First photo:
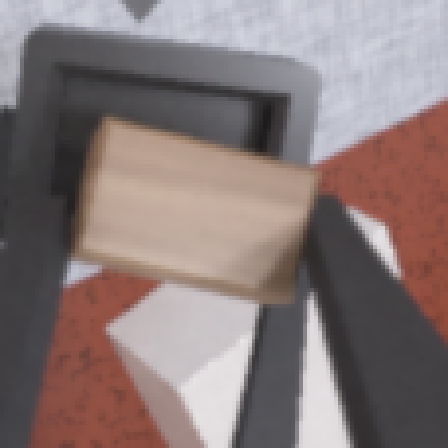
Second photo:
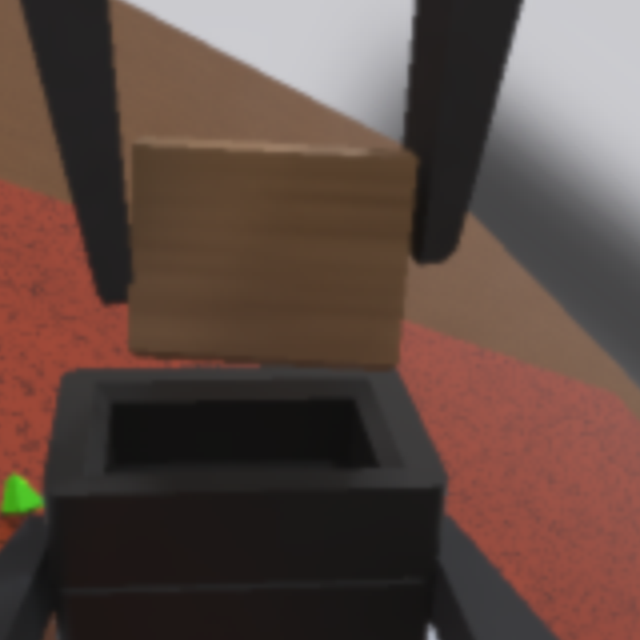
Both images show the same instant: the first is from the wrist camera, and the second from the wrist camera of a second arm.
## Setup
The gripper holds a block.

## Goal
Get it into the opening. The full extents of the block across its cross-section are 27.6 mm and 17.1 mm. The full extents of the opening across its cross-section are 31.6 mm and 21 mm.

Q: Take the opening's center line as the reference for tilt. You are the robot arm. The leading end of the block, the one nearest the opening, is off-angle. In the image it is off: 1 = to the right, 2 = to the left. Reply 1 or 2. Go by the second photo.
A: 2
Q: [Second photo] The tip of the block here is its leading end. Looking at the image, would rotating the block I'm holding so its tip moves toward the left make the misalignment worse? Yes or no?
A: Yes
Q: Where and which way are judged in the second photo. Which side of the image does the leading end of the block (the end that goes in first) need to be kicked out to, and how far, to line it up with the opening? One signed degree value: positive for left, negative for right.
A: -2°
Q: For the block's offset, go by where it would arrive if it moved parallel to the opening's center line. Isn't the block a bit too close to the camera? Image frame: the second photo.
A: Yes
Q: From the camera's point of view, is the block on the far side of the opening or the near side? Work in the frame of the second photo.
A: The near side
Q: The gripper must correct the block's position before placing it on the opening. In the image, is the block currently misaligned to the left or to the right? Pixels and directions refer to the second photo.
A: To the right
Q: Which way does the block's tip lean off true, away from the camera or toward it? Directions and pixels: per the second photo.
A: Toward
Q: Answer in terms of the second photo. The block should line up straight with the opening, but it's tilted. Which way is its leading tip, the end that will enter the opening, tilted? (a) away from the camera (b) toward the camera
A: b
